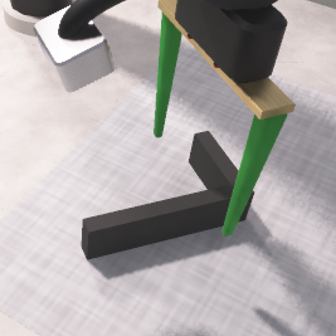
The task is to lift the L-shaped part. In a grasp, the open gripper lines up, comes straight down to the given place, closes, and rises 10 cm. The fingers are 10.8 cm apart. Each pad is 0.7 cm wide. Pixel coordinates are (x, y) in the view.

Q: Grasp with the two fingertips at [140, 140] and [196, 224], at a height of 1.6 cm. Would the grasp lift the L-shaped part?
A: Yes
